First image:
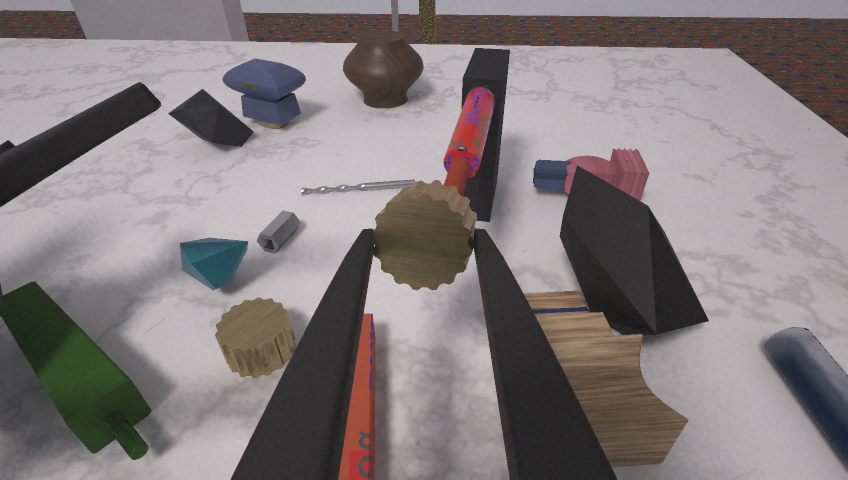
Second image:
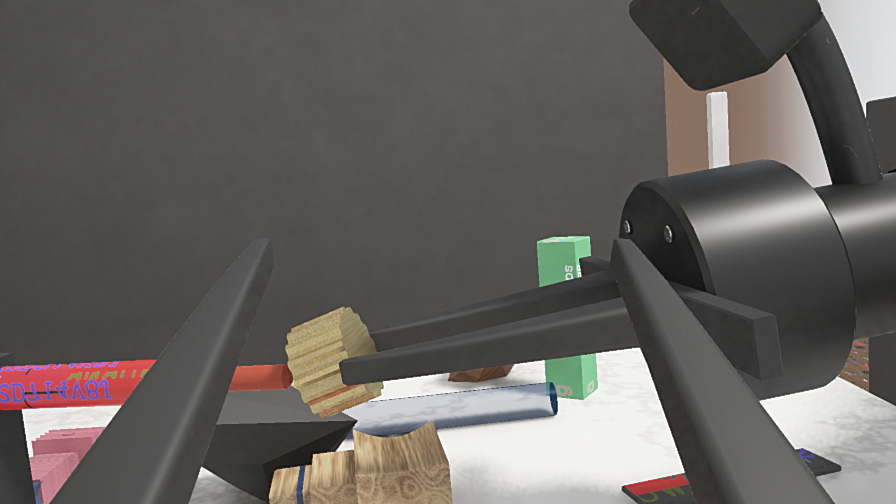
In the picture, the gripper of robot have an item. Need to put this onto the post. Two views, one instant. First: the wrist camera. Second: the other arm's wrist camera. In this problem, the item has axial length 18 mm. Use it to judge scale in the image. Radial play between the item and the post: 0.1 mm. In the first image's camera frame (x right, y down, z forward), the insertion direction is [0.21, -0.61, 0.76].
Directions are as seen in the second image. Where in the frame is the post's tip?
x=291, y=376
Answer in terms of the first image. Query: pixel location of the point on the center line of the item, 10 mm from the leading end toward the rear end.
x=425, y=235
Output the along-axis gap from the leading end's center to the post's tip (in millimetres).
7.6
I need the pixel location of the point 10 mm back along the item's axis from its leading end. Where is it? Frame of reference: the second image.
x=340, y=360
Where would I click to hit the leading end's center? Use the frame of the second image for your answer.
x=311, y=372
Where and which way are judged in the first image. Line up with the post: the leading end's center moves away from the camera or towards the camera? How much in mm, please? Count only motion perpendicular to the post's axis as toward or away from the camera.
1.2 mm away
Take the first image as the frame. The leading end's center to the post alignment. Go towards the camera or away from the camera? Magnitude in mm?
1.2 mm away
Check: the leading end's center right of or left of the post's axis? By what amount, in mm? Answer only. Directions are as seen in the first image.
3.2 mm left
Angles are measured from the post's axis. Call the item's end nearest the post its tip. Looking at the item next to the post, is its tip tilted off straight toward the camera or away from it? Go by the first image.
Its tip is tilted off away from the camera.
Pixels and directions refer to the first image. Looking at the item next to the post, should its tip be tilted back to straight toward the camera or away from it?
Its tip should be tilted back toward the camera.
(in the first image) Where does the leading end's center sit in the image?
x=431, y=225
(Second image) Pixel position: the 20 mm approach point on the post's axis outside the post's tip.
x=353, y=373
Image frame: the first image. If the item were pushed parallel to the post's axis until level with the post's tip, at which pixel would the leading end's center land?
x=436, y=211
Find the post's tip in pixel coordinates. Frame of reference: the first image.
x=444, y=217
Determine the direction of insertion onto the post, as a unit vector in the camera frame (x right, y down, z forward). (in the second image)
[-0.99, 0.06, 0.14]
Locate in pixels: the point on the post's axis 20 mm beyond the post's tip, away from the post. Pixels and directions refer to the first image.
x=432, y=256
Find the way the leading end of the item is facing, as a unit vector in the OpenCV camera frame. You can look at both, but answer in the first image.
[0.20, -0.32, 0.93]
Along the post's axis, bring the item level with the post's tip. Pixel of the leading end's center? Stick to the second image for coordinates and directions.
x=287, y=373
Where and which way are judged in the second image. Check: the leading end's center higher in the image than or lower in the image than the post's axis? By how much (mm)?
1.1 mm higher
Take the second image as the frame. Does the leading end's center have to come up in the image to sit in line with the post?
No
